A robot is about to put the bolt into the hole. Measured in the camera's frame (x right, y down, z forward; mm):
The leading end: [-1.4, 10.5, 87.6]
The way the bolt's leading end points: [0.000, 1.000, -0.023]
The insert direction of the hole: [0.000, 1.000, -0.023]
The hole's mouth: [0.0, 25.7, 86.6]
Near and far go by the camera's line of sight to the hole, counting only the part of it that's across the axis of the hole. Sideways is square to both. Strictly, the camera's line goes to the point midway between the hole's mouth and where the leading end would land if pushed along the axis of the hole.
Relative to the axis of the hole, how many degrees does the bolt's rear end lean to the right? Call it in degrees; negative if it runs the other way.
0
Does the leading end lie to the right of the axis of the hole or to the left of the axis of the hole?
left
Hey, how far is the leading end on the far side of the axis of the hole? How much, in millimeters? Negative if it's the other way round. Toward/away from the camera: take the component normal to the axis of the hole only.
1
